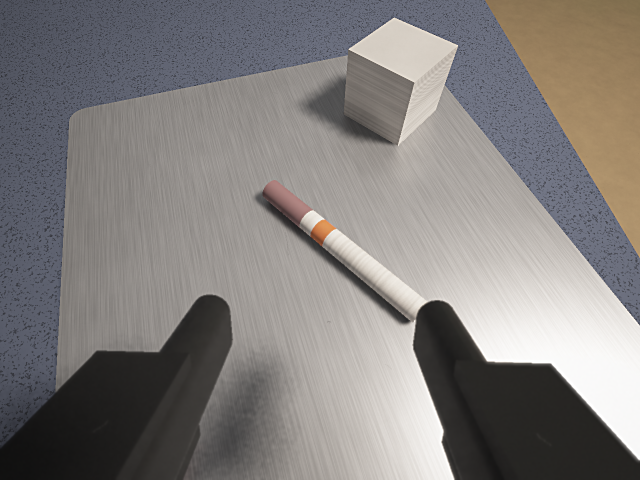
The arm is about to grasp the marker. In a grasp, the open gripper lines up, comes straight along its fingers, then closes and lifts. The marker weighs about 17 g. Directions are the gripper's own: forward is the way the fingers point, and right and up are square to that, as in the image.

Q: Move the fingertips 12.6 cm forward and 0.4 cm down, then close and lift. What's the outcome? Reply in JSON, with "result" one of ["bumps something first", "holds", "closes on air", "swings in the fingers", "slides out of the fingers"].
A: {"result": "slides out of the fingers"}

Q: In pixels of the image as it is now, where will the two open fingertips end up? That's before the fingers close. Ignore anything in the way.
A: [280, 225] and [369, 227]

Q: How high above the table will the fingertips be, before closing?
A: 1.4 cm
